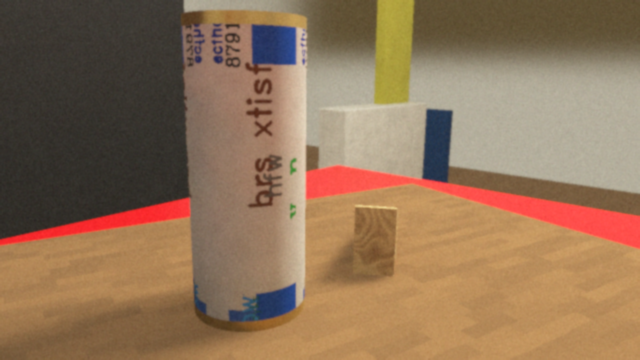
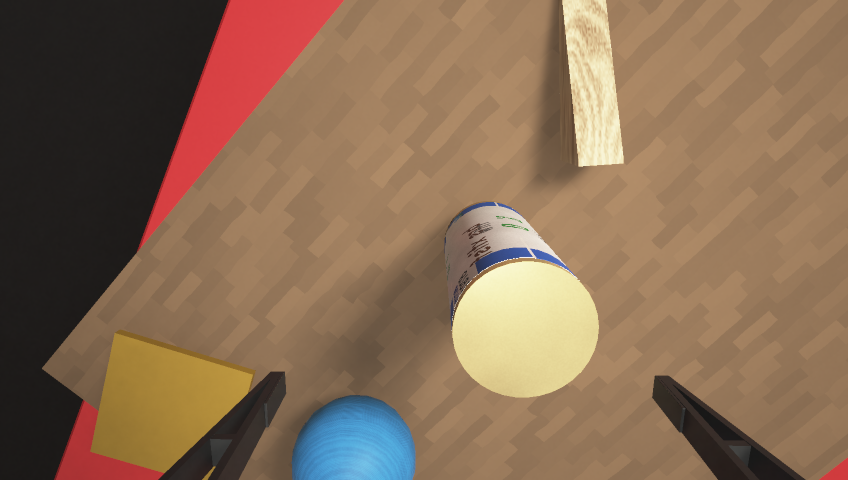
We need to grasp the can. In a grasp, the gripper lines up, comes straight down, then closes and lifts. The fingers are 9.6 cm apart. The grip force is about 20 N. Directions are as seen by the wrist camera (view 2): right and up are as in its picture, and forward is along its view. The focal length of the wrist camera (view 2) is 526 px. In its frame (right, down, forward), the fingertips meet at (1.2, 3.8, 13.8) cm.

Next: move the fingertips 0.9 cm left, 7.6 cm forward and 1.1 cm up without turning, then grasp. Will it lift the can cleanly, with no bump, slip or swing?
No
